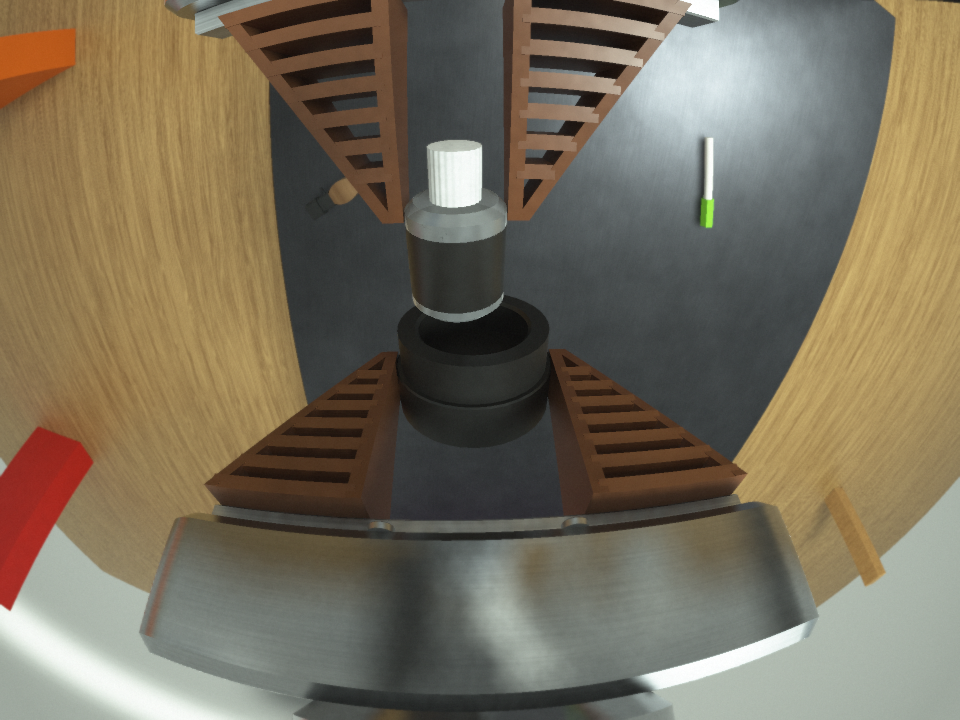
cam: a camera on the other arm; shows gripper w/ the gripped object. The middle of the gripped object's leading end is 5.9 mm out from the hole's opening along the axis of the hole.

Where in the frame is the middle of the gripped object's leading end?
(458,299)

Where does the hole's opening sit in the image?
(473,323)

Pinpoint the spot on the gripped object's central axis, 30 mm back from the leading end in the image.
(455,186)

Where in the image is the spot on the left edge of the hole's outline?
(418,324)

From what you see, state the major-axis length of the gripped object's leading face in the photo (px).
74 px

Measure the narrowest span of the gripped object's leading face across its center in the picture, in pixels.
42 px

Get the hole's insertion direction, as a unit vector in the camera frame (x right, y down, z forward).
[0.00, 0.83, 0.56]

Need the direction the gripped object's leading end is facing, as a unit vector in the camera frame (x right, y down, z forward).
[-0.01, 0.73, 0.68]

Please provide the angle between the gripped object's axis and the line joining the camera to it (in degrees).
55.4°

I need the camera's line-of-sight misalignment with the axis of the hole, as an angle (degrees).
61.2°

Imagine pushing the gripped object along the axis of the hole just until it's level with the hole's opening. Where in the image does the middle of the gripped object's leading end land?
(458,320)

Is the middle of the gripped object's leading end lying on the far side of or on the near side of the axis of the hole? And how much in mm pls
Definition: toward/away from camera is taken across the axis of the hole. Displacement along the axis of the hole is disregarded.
far side, 1.9 mm

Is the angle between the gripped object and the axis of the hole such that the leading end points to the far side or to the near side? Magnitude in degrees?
far side, 9.0°

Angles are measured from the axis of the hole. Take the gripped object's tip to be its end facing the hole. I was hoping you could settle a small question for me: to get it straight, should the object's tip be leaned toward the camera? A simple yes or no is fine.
Yes

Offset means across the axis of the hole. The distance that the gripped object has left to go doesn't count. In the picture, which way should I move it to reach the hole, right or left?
right

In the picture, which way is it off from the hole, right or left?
left

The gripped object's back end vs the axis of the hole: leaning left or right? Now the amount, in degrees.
right, 0.2°
